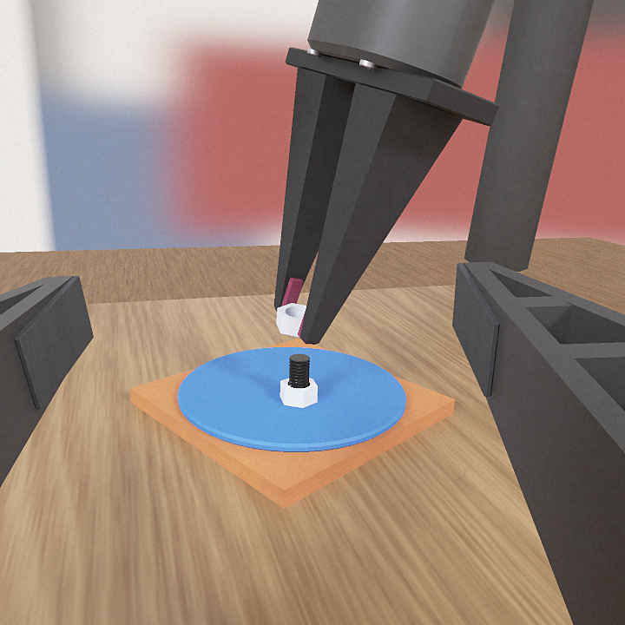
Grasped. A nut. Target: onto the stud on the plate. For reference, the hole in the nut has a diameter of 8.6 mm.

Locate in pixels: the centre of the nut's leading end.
(295, 328)

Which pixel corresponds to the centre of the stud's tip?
(299, 357)

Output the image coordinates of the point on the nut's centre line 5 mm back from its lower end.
(296, 316)

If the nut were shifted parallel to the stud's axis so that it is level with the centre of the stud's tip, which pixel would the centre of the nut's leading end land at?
(294, 355)

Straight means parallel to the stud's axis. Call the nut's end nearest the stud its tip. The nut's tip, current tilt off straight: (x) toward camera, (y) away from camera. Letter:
y

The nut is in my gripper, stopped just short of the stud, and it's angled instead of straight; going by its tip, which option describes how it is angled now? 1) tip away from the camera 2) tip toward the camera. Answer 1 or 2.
1

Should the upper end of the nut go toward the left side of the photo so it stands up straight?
Yes

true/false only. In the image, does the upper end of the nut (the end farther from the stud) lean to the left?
false
